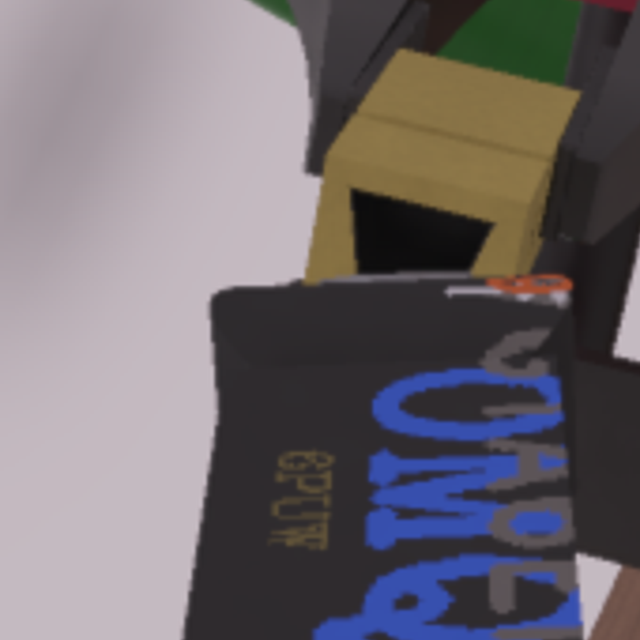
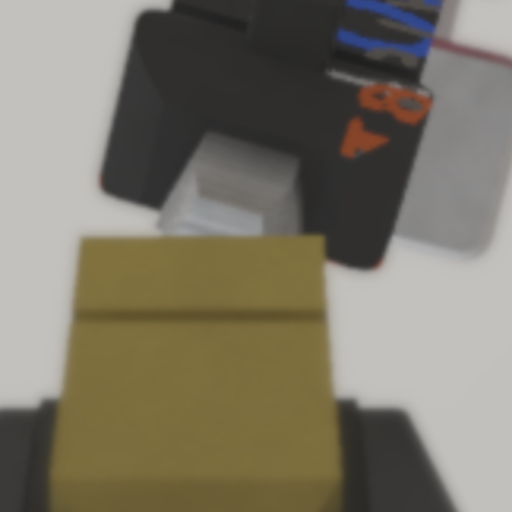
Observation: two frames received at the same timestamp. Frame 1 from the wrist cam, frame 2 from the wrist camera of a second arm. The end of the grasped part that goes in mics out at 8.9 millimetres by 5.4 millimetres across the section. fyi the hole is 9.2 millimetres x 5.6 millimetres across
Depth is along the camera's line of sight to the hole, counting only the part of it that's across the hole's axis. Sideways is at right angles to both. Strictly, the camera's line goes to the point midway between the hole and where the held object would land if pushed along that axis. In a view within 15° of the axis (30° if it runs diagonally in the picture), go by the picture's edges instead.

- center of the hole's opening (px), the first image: (414, 247)
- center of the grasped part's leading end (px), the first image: (398, 300)
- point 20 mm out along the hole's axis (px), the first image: (344, 373)
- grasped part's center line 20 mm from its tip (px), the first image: (394, 455)
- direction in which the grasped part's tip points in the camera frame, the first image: [0.01, -0.42, 0.91]
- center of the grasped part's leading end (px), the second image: (223, 231)
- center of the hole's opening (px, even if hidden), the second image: (201, 311)
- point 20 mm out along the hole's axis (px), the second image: (205, 147)
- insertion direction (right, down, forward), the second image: [0.00, 0.44, -0.90]
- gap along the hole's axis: 11.7 mm
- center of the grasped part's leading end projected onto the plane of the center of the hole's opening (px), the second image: (223, 333)
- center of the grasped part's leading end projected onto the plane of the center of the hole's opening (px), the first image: (435, 231)
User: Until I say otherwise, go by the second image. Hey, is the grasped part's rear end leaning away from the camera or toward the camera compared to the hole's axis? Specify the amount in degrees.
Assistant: 0.4° away
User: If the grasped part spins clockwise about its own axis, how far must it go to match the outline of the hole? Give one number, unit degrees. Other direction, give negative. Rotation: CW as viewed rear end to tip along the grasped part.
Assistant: 12.9
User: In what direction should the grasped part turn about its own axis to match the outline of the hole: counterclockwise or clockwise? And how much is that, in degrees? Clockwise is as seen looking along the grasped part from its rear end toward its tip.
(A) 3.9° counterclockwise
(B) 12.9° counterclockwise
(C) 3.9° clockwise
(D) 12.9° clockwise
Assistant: D
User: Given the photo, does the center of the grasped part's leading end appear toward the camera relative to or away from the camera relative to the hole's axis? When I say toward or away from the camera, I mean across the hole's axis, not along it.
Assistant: away
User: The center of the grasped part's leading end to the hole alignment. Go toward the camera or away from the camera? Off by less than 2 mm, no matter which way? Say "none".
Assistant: none
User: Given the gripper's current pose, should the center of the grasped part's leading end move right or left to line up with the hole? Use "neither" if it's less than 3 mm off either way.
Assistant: neither
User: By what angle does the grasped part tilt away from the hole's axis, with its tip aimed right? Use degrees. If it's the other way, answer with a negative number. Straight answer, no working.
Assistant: -11.1
